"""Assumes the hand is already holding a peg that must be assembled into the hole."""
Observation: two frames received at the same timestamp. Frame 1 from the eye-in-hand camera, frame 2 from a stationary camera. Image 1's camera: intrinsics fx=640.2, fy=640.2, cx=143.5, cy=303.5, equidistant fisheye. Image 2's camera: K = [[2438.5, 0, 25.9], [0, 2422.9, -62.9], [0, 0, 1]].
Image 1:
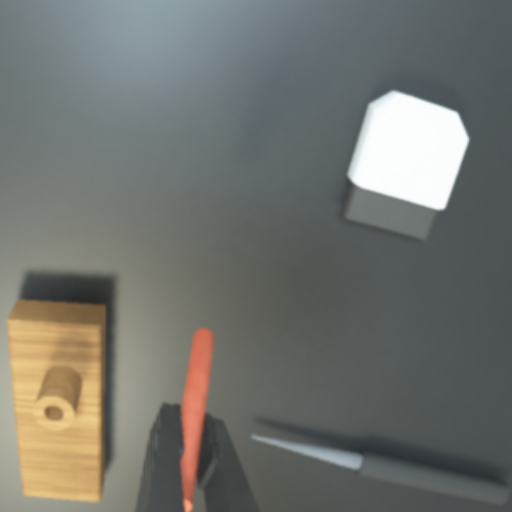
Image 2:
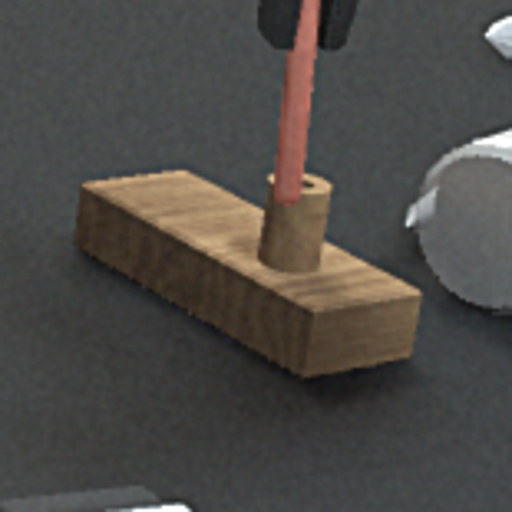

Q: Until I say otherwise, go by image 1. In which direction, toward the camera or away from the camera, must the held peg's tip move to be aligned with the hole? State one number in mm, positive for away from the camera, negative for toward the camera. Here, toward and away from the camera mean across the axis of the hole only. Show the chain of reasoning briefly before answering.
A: Image 1: tip at (204, 332), hole at (53, 413)
Image 2: tip at (285, 205), hole at (300, 182)
Let g be the gap along the axis, d the offset away from image 1's camera, and s the offset to the right in image 1
s ≈ 36.4 mm
In image 1 it looks -29.1 mm out along the axis: 0.62 g + 0.77 d - 0.12 s = -29.1
In image 2 it looks -4.4 mm out along the axis: 0.95 g + 0.24 d - 0.19 s = -4.4
Solving: g = 13.5 mm, d = -43.0 mm
So: 43.0
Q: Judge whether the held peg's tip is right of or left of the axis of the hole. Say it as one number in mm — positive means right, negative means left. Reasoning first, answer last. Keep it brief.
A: Tip at (204, 332), hole at (53, 413)
Gap along the axis ≈ 13.3 mm
Pushed straight in, it lands at (203, 307)
Its miss has a component of 131.1 px right
Scale that way ≈ 3.6 px/mm
Offset = 131.1 / 3.6 = 36.4 mm
So: 36.4
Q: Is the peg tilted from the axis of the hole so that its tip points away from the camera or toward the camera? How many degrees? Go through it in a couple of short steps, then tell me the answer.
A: Tip at (204, 332)
30 mm back along its center line: (191, 422)
If it were straight, that would be at (207, 404)
The difference has a component of 21.9 px away from the camera
At about 3.92 px/mm, that's 21.9 / 3.92 = 5.6 mm
Its back end leans asin(5.6 / 30) = 11° that way, so its tip points toward the camera
So: 11° toward
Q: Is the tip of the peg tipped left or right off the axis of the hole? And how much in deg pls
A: 4° right
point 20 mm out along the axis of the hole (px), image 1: (41, 457)
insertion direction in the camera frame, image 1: [0.06, -0.45, 0.89]
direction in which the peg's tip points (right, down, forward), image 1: [0.16, -0.59, 0.79]
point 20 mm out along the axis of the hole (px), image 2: (315, 87)
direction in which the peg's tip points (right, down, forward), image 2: [-0.09, 1.00, 0.02]
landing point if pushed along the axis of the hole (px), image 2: (274, 276)
